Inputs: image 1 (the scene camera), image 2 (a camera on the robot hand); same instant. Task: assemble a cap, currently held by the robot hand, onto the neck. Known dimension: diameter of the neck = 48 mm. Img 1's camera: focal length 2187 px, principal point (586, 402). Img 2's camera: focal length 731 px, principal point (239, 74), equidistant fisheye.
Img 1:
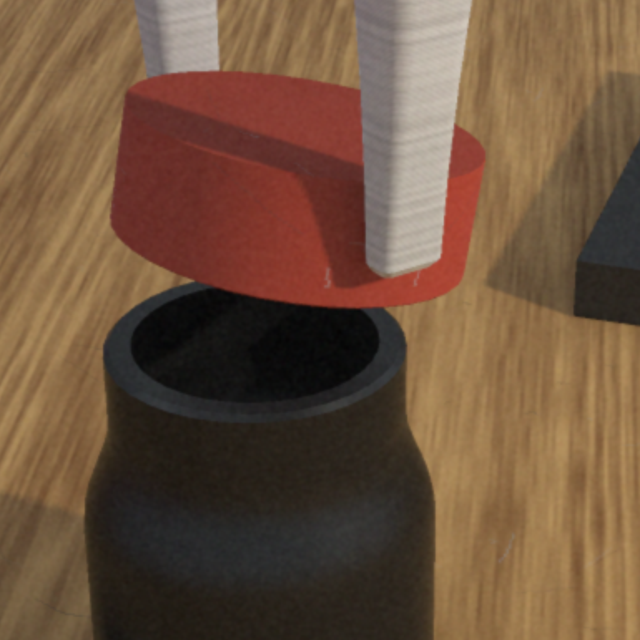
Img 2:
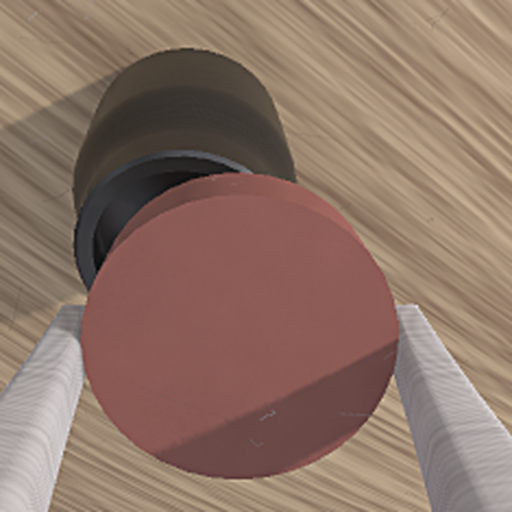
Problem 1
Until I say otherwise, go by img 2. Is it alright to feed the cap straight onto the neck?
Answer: Not yet. Swing the cap's back end 12 degrees away from the camera, pivoting on its leading end. Shift the cap 1.09 cm left. Then push it straight on.
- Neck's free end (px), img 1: (255, 340)
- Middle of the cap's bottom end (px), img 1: (289, 243)
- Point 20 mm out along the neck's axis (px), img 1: (252, 227)
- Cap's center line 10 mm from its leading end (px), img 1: (299, 180)
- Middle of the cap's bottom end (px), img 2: (238, 308)
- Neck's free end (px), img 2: (182, 254)
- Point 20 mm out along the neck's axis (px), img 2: (181, 304)
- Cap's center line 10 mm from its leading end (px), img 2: (239, 329)
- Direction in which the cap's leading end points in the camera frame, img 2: [-0.02, -0.05, 1.00]
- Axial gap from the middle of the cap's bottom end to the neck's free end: 2.18 cm
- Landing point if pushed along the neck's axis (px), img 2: (232, 253)
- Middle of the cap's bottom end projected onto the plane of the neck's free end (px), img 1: (292, 368)
